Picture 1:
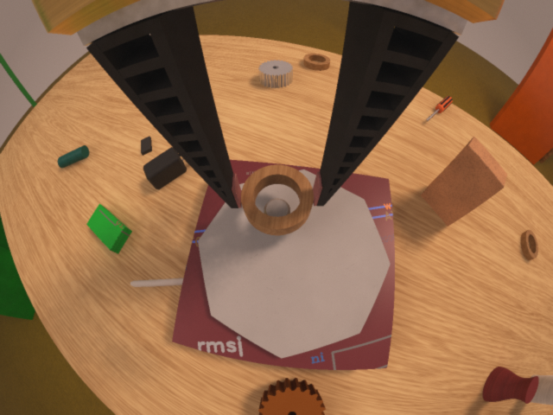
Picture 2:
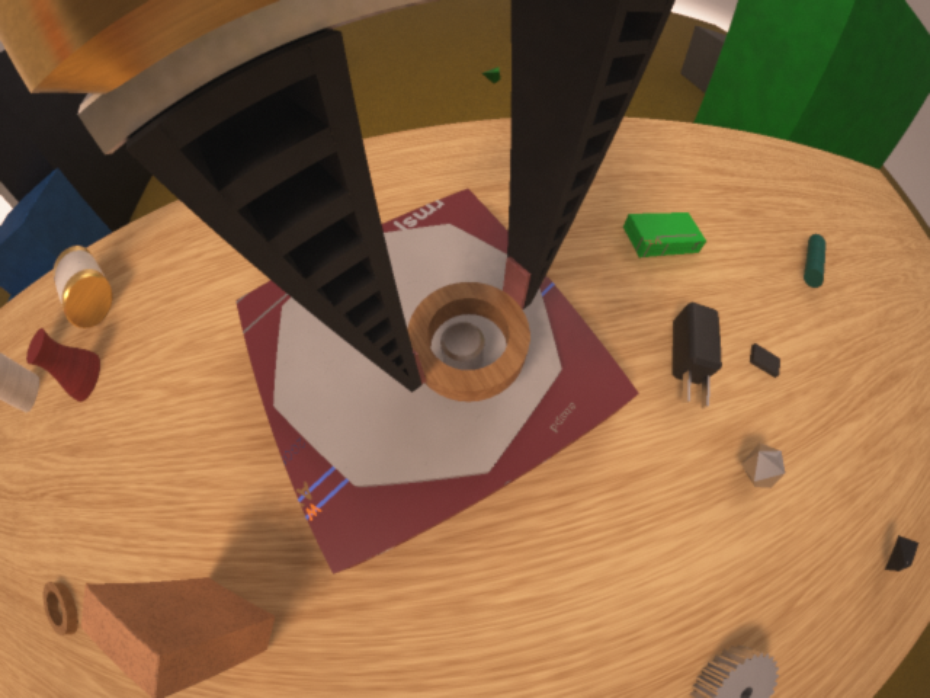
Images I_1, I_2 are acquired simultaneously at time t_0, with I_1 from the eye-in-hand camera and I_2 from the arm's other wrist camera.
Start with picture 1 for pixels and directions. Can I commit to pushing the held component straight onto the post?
No. Move the held component 4.2 mm towards the camera. Then guide it straight on.
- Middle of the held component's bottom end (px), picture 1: (277,203)
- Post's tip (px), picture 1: (277,209)
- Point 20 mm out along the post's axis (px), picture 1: (276,194)
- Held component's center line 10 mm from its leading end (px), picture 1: (277,195)
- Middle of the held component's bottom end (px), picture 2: (468,347)
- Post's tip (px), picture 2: (462,339)
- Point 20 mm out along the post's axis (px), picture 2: (460,311)
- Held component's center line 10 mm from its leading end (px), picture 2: (468,334)
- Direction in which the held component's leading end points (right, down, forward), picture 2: [0.03, 0.42, 0.91]
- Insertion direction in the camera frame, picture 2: [0.03, 0.42, 0.90]
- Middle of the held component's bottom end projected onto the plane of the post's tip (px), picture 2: (468,347)
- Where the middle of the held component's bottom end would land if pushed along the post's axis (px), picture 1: (277,203)
